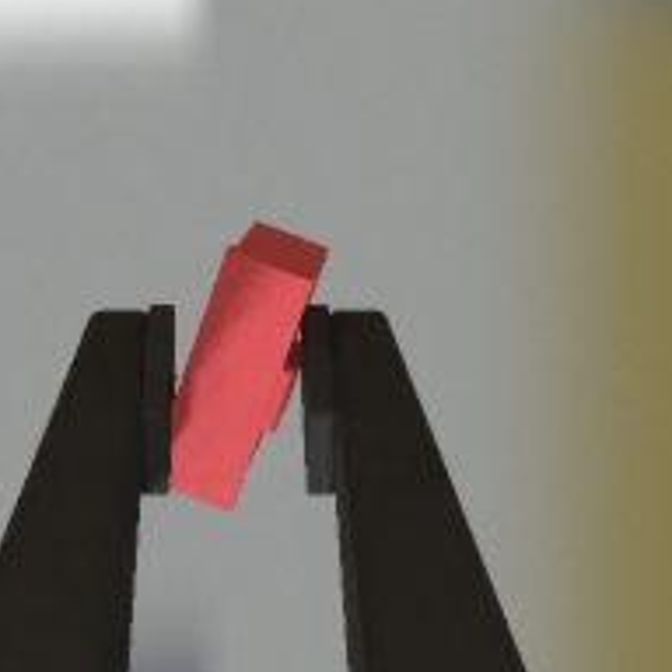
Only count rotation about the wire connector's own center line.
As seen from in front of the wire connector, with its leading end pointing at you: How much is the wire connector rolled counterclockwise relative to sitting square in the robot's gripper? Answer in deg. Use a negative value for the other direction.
+19.1
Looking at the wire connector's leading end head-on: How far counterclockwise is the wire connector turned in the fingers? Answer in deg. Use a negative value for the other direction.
+19.1
